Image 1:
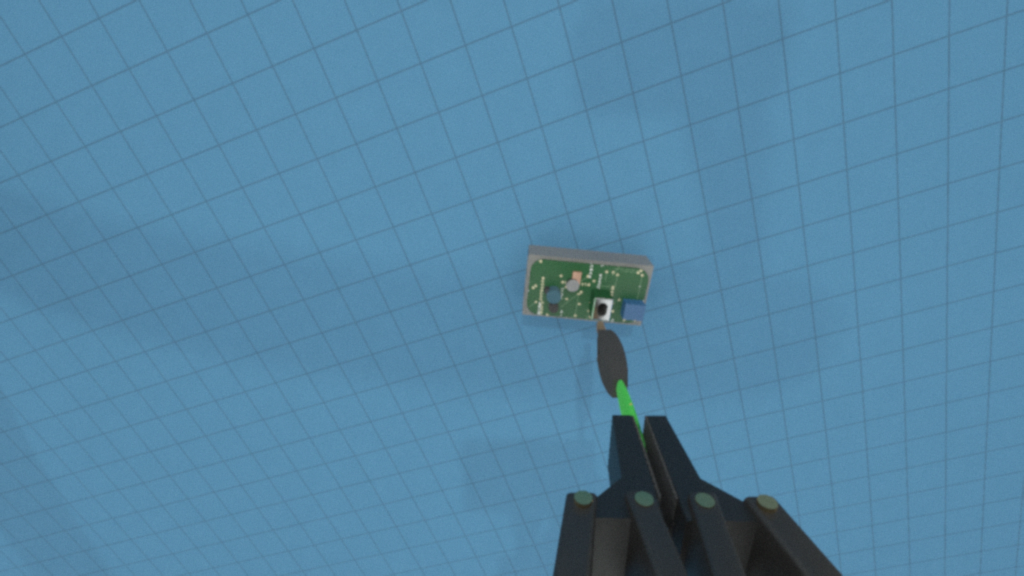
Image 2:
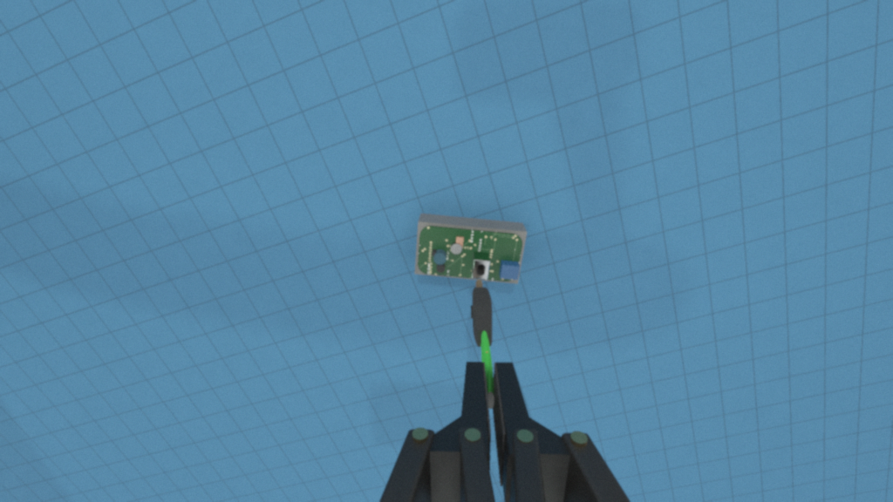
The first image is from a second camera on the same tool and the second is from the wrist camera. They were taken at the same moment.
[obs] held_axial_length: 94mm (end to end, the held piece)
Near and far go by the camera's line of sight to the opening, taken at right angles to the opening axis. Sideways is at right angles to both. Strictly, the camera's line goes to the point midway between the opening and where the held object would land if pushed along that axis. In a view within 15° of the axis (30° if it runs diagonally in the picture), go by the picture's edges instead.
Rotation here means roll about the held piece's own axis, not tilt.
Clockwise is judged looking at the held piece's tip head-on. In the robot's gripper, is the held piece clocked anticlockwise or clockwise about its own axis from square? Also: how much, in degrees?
2 deg clockwise

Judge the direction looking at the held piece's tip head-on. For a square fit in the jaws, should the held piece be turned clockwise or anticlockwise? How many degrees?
2 deg anticlockwise

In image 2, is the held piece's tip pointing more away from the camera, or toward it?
away
